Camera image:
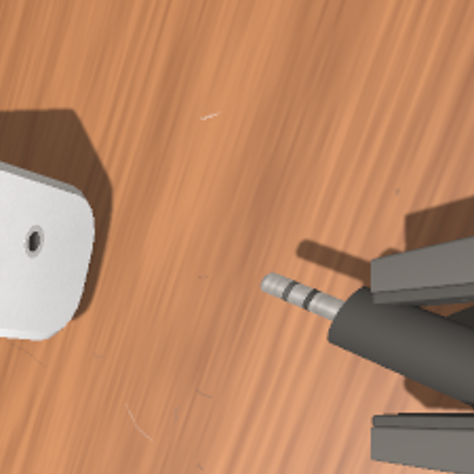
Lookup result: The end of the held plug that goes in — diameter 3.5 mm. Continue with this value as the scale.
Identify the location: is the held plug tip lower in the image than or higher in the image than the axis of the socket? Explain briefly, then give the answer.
Tip at (265, 280), socket at (34, 241)
Gap along the axis ≈ 43.3 mm
Pushed straight in, it lands at (44, 253)
Its miss has a component of 11.1 px toward the bottom of the picture
Scale that way ≈ 4.94 px/mm
Offset = 11.1 / 4.94 = 2.2 mm
=> lower
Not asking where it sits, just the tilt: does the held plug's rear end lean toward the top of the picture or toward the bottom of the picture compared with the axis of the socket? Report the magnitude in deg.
16 degrees down
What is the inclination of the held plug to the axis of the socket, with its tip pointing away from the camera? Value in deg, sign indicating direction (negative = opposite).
+3
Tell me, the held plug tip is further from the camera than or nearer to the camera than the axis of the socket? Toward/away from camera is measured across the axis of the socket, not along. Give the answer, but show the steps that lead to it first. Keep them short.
Tip at (265, 280), socket at (34, 241)
Gap along the axis ≈ 43.3 mm
Pushed straight in, it lands at (44, 253)
Its miss has a component of 12.8 px further from the camera
Scale that way ≈ 2.73 px/mm
Offset = 12.8 / 2.73 = 4.7 mm
=> further
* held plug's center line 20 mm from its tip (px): (387, 331)
